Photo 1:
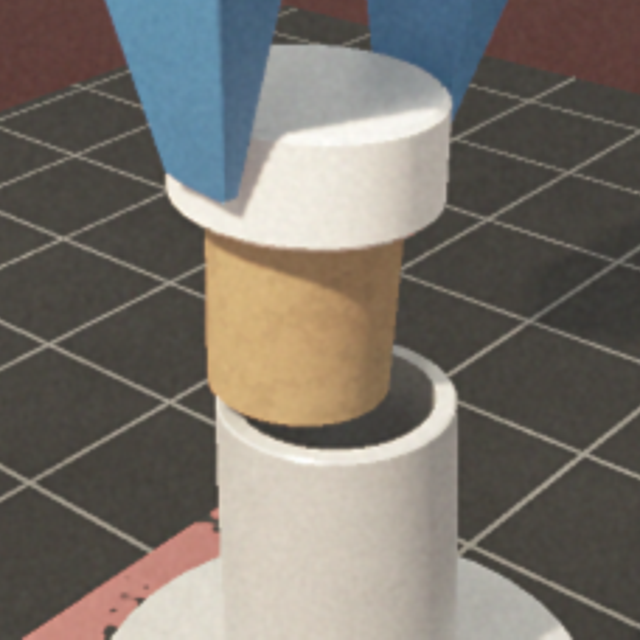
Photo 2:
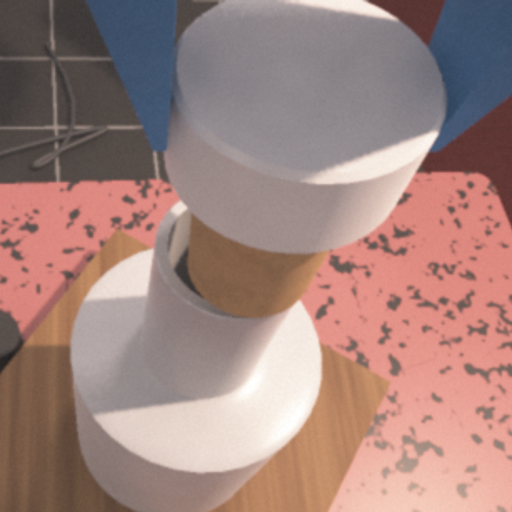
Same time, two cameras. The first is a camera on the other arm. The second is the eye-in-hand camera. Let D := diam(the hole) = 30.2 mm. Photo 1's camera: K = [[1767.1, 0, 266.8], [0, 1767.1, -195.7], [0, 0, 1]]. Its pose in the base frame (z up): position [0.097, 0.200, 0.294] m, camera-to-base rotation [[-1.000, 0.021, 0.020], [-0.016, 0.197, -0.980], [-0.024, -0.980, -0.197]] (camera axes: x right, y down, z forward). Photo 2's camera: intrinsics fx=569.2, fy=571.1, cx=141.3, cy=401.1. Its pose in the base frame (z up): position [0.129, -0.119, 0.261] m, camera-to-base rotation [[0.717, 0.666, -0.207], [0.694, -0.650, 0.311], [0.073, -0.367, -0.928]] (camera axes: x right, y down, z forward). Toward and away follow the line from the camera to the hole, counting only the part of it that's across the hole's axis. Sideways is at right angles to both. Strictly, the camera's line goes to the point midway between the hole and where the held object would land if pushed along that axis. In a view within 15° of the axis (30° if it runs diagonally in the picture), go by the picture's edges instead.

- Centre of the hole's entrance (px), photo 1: [335, 394]
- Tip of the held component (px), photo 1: [298, 377]
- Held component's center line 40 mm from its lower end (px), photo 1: [309, 125]
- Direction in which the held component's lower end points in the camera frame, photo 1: [-0.04, 0.98, 0.18]
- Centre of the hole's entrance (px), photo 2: [233, 249]
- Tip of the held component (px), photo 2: [249, 264]
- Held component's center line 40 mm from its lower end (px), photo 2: [298, 106]
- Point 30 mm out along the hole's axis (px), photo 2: [270, 146]
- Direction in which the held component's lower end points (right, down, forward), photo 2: [-0.02, 0.40, 0.92]
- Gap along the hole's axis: 1.9 mm
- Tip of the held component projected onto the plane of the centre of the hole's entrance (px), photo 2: [247, 269]
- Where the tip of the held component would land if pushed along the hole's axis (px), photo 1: [298, 389]
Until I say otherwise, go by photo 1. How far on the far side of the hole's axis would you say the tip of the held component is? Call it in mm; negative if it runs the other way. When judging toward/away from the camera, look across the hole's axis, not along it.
1.7
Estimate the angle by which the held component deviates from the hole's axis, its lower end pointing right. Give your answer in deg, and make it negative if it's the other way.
-3
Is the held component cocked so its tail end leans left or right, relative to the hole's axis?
Right
